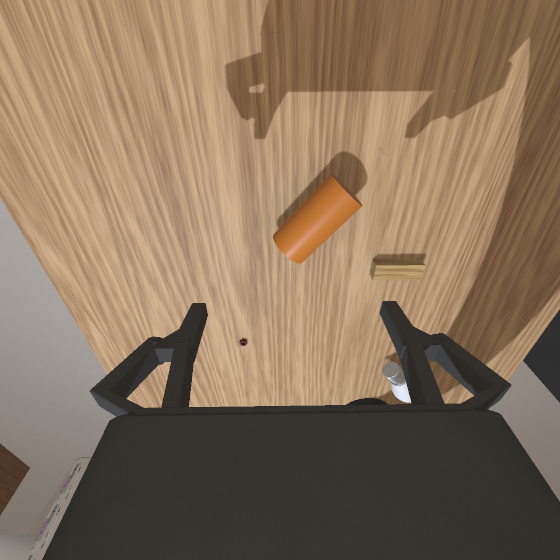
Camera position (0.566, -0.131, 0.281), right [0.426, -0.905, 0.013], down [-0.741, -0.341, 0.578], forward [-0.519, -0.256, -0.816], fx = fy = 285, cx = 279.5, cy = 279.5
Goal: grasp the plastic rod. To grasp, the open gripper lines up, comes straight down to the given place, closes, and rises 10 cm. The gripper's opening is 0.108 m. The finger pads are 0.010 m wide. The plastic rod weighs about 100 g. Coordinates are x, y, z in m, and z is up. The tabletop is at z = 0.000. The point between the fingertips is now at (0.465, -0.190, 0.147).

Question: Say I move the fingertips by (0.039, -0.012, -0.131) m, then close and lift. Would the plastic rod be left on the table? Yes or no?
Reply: Yes

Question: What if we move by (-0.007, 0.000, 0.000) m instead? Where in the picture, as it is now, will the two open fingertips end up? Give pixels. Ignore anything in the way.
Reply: (203, 316) and (374, 315)

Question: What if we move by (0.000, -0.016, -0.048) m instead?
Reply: (239, 274) and (379, 273)

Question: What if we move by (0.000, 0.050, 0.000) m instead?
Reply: (121, 281) and (309, 279)

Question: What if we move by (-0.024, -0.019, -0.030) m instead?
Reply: (229, 312) and (370, 311)

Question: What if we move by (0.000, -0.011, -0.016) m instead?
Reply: (227, 298) and (387, 297)

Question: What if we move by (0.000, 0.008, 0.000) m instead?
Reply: (193, 305) and (369, 303)

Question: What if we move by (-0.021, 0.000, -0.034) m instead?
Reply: (207, 298) and (350, 296)

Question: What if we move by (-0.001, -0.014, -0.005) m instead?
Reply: (229, 311) and (395, 309)
